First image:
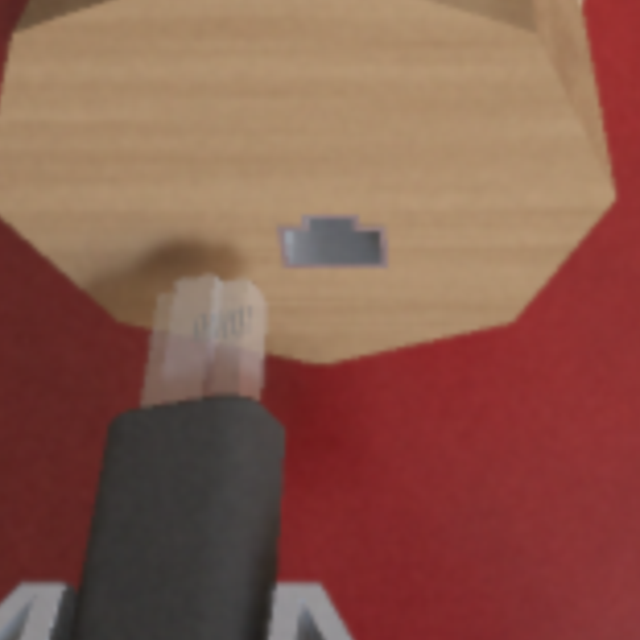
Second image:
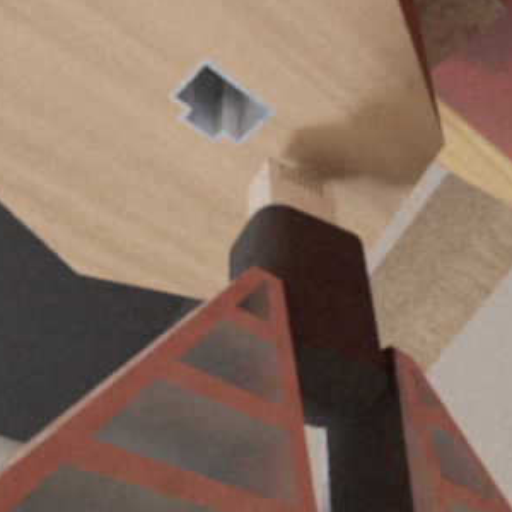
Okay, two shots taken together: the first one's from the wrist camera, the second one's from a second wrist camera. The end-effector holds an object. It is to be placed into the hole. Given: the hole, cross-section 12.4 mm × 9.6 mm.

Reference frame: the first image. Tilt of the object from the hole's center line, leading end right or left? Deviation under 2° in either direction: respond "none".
Left
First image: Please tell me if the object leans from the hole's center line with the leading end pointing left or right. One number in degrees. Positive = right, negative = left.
-5
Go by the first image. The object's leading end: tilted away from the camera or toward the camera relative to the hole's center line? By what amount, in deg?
Toward, 5°
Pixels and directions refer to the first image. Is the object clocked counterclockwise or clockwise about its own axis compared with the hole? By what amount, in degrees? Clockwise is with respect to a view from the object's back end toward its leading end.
Counterclockwise, 14°
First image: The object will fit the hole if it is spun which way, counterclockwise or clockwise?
clockwise
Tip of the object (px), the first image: (213, 296)
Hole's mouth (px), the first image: (333, 246)
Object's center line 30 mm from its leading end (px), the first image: (181, 579)
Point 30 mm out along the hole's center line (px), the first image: (308, 492)
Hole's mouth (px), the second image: (222, 104)
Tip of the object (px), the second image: (290, 186)
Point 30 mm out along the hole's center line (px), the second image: (217, 254)
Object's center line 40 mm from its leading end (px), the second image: (307, 387)
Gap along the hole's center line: 7.3 mm
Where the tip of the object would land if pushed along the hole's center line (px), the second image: (288, 154)
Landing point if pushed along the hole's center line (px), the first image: (224, 245)
